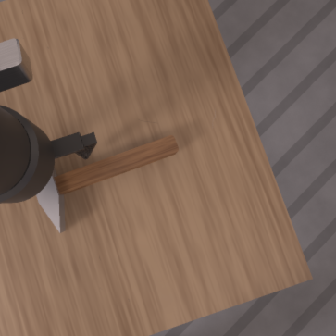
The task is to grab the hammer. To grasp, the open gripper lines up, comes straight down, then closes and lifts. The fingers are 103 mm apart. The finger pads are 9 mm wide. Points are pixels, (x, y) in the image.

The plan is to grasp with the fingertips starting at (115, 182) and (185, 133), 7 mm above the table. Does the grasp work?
No.
